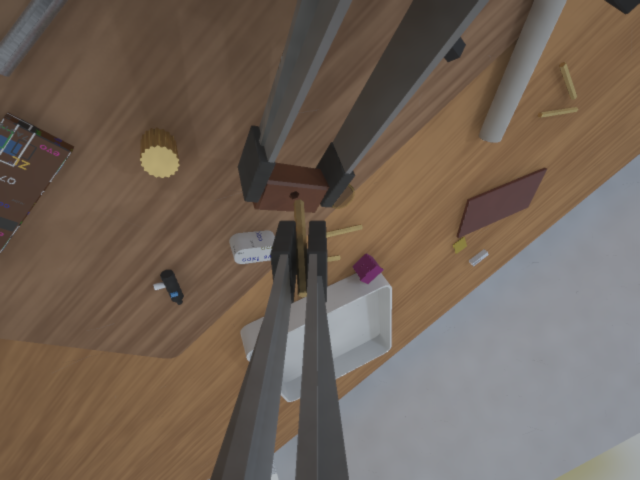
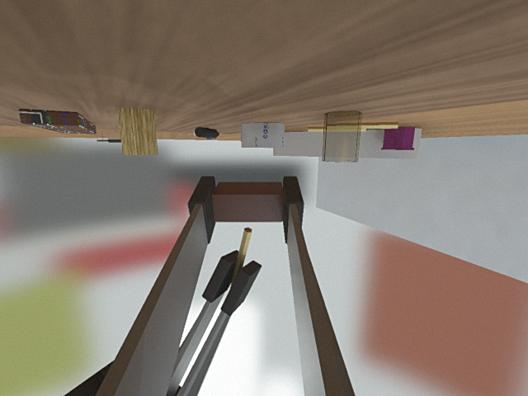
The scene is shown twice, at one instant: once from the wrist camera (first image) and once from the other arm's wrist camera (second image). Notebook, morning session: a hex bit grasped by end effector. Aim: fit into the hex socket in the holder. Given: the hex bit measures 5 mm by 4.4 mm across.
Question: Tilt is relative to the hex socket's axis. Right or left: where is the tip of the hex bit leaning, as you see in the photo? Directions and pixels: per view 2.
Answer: right

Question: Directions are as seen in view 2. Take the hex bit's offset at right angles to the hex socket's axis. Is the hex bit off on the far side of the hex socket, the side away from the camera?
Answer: No

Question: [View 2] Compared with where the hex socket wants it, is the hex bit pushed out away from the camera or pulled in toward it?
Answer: Pulled in

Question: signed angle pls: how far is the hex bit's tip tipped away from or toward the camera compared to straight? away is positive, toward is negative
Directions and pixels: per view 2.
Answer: -6°

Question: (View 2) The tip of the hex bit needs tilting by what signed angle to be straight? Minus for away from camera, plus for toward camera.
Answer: -6°
